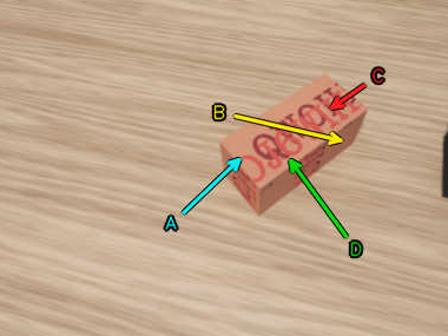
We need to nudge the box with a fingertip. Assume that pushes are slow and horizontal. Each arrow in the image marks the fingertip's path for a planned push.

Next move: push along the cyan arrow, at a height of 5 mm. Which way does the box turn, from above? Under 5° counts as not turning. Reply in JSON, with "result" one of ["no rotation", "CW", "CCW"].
{"result": "CW"}
